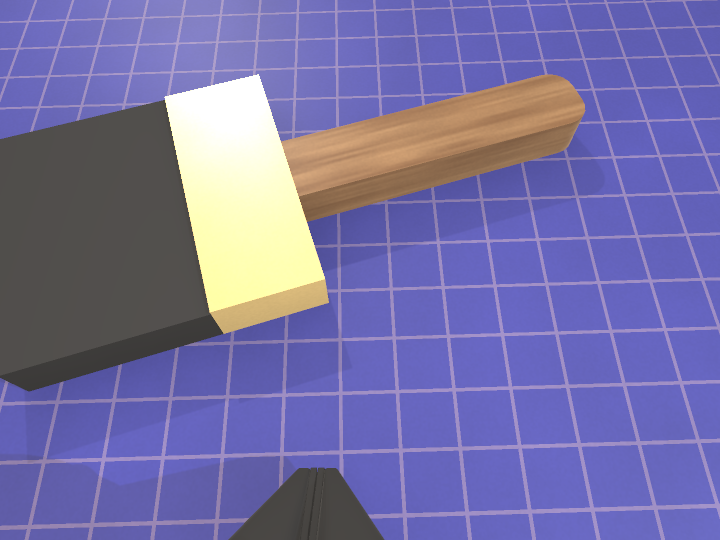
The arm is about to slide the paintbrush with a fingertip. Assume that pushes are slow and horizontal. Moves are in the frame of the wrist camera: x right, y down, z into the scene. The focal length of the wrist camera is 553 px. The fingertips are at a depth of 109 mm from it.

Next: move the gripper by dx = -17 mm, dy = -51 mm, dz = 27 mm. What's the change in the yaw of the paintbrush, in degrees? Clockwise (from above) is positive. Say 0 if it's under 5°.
0
